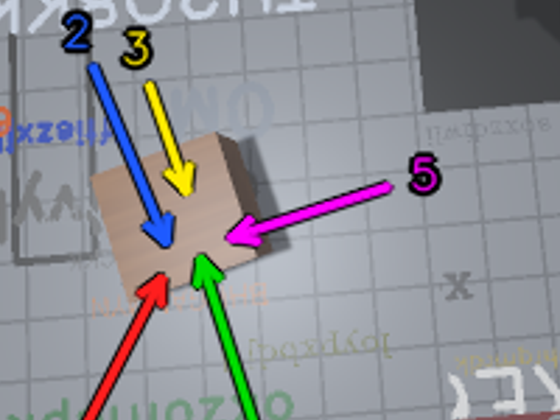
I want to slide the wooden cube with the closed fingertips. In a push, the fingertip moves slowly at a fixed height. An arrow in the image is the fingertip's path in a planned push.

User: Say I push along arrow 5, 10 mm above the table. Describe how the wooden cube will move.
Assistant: It slides, and turns clockwise by about 20° (seen from above).

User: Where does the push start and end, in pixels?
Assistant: From (387, 187) to (232, 237)
